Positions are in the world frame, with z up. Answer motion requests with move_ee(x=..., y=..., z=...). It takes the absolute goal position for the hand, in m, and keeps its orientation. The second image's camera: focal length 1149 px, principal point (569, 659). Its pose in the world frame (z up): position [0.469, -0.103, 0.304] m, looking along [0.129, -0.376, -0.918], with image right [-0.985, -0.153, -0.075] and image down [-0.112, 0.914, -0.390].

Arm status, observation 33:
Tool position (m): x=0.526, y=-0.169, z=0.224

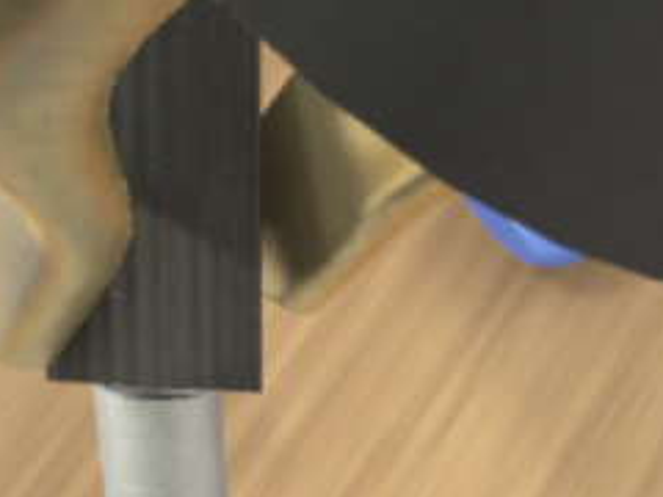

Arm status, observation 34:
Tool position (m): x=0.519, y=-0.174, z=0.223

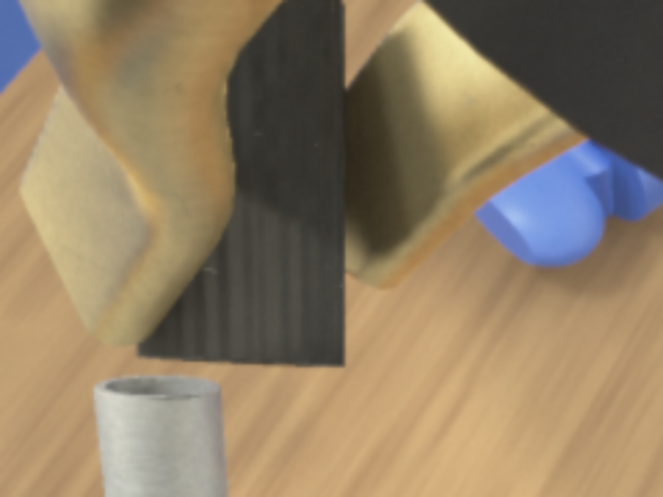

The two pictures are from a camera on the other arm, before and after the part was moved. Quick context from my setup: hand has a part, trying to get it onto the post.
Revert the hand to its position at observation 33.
move_ee(x=0.526, y=-0.169, z=0.224)
